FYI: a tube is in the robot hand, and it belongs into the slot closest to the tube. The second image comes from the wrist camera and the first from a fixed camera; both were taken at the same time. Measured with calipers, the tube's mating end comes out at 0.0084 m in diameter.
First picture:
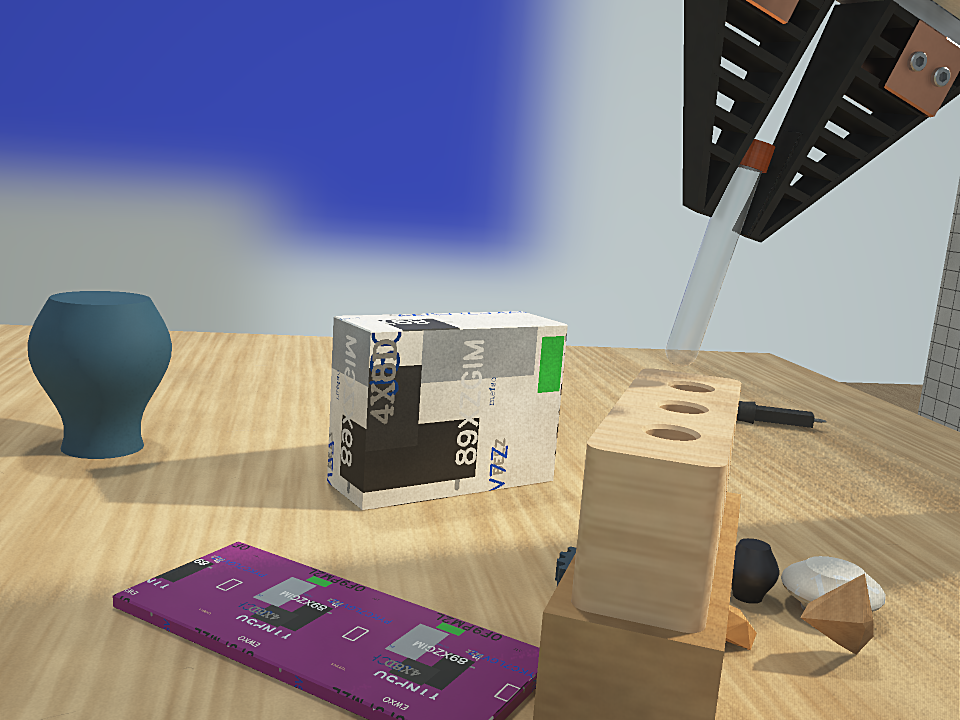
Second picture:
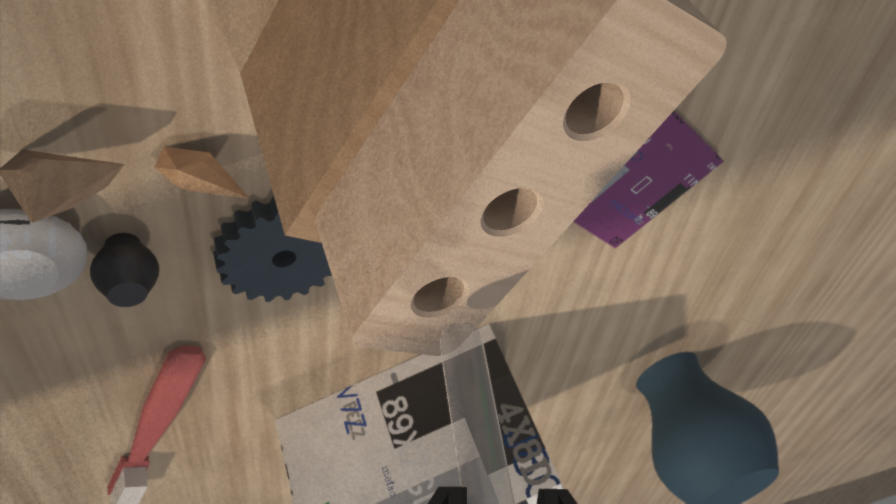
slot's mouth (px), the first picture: (690,386)
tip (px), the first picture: (676,365)
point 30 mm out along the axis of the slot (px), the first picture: (705,270)
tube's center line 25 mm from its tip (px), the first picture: (708,273)
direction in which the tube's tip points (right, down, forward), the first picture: [-0.28, 0.94, 0.20]
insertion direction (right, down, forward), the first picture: [-0.07, 0.98, 0.20]
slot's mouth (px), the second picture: (440,297)
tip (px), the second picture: (458,326)
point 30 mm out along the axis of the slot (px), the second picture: (495,429)
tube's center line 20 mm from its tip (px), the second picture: (473,413)
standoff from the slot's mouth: 4.6 mm
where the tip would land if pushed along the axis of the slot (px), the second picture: (450,308)
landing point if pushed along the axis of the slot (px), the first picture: (674,382)
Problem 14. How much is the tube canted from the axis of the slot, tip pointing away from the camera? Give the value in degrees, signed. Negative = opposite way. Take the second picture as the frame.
+7
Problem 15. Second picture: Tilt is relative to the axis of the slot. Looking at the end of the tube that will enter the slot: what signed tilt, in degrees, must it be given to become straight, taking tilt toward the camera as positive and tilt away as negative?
7°
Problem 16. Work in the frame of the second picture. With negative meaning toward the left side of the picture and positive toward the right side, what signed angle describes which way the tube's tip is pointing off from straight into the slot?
+10°
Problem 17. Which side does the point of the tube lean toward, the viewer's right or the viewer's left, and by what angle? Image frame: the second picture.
The viewer's right, 10°
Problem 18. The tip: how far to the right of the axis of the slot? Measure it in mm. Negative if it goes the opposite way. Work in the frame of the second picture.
+1.0
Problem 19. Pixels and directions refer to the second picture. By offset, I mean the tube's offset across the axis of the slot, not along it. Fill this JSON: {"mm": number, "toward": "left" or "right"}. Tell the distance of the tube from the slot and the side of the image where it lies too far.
{"mm": 1.0, "toward": "right"}
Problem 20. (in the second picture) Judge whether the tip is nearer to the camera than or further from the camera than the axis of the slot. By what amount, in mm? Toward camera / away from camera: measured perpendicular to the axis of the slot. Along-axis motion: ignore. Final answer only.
5.0 mm further
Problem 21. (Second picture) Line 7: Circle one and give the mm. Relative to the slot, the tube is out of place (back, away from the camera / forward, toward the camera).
Back, away from the camera, 5.0 mm
